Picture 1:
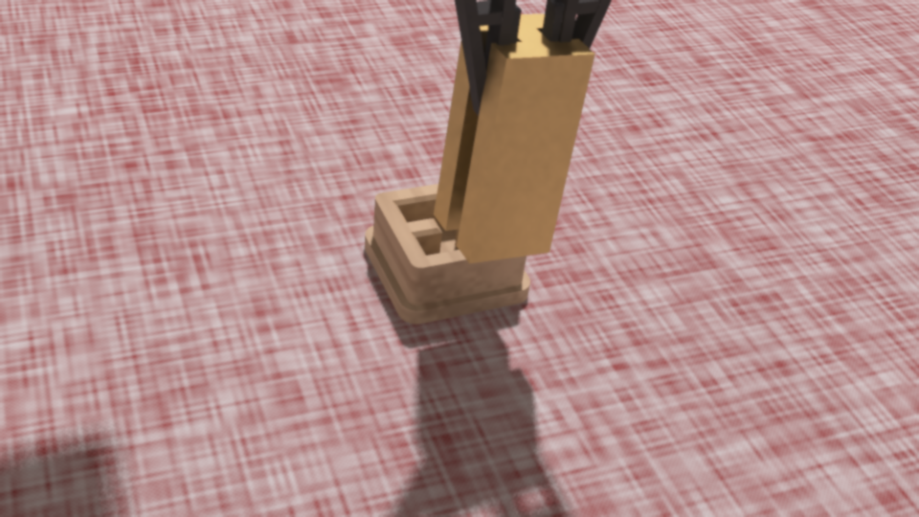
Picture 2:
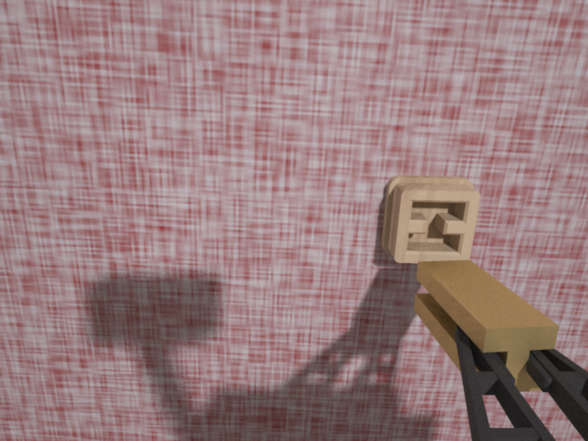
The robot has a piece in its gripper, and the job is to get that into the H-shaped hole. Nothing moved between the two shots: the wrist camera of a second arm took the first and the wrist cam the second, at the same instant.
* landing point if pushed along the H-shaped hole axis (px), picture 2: x=432, y=273
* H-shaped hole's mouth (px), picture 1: x=450, y=220

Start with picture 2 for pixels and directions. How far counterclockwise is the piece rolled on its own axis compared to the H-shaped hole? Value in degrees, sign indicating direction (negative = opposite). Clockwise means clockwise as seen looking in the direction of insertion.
1.4
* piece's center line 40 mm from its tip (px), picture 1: x=521, y=74
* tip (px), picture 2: x=441, y=285
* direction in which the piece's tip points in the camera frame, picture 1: [-0.14, 0.82, 0.56]

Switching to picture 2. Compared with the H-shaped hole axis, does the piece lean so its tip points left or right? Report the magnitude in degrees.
left, 4.7°

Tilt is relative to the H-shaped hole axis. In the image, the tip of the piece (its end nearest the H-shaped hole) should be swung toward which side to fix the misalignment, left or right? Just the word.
right
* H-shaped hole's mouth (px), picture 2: x=436, y=228
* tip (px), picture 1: x=490, y=233

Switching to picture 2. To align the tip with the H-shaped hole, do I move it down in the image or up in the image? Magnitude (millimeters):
up, 19.4 mm

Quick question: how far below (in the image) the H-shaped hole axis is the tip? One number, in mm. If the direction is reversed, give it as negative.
19.4
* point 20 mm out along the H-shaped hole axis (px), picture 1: x=458, y=153
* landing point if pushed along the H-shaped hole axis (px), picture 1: x=485, y=268
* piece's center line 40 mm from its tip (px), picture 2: x=499, y=342
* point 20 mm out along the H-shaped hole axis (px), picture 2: x=455, y=248

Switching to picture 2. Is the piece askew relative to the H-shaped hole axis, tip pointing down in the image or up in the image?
down

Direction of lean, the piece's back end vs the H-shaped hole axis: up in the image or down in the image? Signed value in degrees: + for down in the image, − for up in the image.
-3.5

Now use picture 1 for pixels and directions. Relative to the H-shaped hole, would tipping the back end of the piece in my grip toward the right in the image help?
No

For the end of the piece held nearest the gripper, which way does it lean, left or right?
right

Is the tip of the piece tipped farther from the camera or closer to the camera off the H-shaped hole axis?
closer

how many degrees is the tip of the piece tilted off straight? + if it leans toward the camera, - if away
+5.3°
